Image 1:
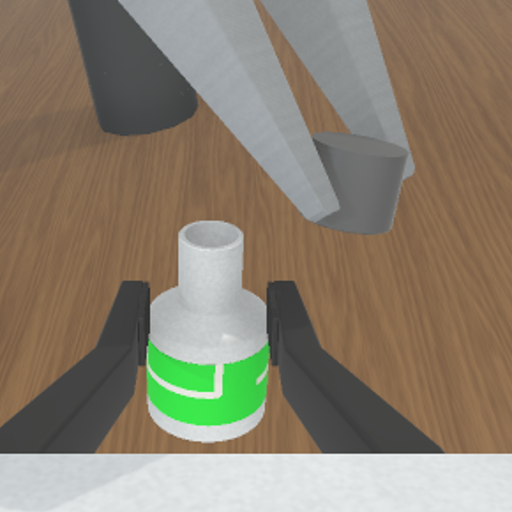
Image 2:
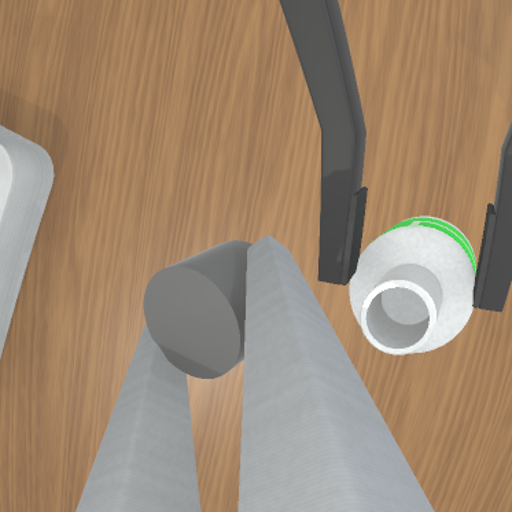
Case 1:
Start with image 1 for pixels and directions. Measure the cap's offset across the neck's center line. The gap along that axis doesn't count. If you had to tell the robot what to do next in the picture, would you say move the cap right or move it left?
I'd say move it left.
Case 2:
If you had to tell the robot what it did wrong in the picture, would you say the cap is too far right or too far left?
I'd say it's too far right.
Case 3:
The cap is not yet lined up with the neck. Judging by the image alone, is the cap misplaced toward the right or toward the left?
Toward the right
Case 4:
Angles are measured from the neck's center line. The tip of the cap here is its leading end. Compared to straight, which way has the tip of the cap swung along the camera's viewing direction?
Toward the camera
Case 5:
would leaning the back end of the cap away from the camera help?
no
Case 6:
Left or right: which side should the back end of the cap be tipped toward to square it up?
Left
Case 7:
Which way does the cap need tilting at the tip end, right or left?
Right
